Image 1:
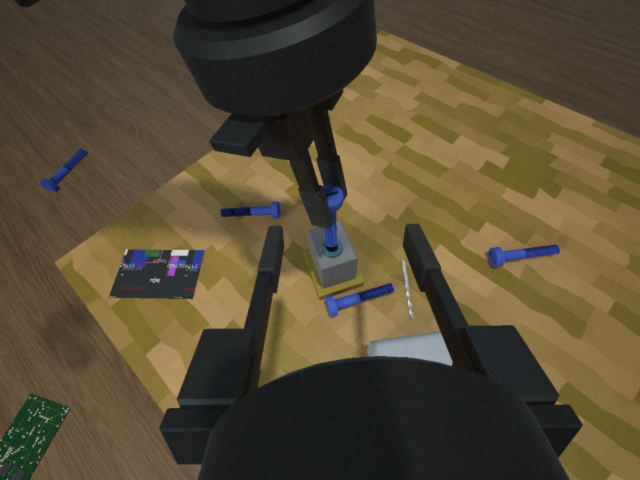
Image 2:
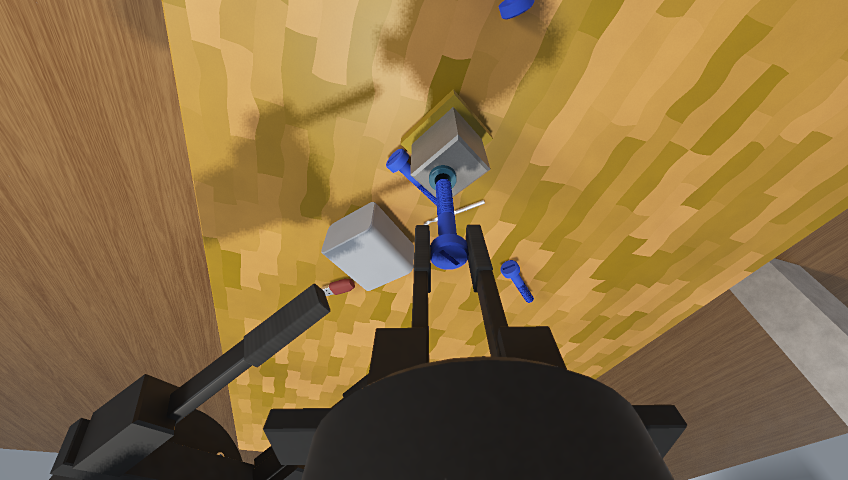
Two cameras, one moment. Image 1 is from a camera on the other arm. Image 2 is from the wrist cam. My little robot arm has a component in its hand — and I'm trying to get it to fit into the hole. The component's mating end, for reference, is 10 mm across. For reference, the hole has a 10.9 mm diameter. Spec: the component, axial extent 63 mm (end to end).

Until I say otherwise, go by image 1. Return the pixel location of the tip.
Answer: x=331, y=242

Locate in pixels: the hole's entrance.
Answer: x=332, y=246

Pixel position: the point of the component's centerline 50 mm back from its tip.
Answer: x=329, y=206

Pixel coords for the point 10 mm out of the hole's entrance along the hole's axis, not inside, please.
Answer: x=332, y=240

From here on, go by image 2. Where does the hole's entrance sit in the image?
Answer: x=442, y=180

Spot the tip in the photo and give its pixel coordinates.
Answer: x=443, y=185

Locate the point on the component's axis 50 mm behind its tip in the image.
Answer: x=447, y=239

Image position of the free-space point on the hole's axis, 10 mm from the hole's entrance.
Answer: x=443, y=189

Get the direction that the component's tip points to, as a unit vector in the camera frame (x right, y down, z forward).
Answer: [0.00, -0.68, 0.74]

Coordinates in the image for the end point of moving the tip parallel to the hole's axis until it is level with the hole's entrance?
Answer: x=442, y=179

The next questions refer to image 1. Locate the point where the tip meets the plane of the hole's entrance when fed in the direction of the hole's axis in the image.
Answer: x=331, y=246

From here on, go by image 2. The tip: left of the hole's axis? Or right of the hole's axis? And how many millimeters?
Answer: right, 0.1 mm
